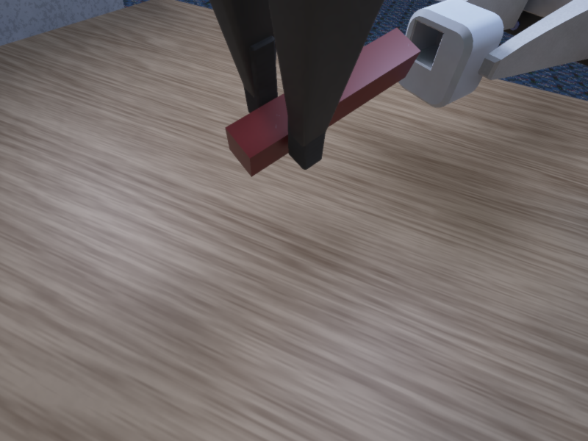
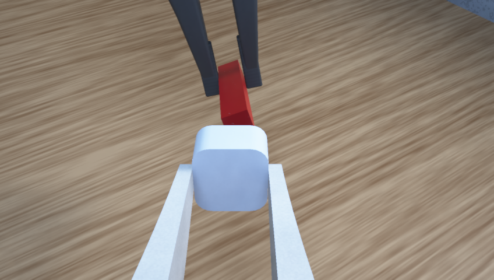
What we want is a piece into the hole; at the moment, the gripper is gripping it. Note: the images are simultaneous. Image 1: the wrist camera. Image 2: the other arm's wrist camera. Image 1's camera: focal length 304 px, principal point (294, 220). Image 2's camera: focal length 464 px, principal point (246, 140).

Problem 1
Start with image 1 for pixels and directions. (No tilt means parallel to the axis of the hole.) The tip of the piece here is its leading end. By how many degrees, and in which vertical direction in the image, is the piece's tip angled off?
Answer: 8° up

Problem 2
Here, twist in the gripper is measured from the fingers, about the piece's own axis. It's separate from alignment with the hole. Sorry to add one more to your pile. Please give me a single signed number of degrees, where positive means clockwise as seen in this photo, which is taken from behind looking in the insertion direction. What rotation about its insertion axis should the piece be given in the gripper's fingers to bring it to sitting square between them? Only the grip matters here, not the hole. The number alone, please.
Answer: -8

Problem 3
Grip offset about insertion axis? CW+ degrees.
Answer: +8°

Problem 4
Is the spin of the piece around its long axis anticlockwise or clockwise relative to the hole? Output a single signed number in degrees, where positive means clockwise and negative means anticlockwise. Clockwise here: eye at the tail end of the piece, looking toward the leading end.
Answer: 19

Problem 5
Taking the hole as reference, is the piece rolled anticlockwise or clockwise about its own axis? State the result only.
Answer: Clockwise

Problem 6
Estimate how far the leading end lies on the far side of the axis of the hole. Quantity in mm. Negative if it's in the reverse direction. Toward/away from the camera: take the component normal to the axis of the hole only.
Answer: -1.3

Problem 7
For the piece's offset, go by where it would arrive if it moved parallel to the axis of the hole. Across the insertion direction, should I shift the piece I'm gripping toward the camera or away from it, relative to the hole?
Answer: I should shift it away from the camera.

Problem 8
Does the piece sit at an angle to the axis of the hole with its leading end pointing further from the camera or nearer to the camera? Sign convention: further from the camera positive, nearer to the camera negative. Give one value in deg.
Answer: 0
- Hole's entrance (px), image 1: (423, 45)
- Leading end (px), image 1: (401, 53)
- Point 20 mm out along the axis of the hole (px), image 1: (383, 60)
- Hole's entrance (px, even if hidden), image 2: (240, 144)
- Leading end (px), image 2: (238, 125)
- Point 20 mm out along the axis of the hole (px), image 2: (241, 119)
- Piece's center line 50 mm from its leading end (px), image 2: (233, 85)
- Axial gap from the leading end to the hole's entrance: 12.8 mm
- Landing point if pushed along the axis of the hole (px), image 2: (238, 142)
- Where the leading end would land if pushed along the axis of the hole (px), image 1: (425, 43)

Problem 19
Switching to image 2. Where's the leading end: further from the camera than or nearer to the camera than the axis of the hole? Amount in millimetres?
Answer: Nearer, 0.9 mm

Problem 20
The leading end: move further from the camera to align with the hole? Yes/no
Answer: Yes

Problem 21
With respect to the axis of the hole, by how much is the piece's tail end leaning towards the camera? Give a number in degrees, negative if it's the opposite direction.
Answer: -7
